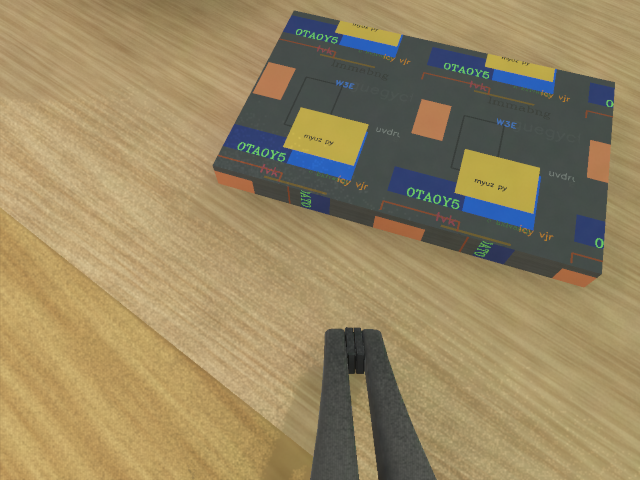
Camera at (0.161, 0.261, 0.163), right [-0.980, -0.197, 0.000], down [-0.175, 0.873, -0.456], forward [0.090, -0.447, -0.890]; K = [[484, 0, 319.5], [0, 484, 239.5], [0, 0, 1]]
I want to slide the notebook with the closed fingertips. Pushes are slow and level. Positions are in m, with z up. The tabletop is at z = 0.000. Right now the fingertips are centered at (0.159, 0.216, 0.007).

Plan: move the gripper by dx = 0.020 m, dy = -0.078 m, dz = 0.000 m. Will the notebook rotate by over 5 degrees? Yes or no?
Yes
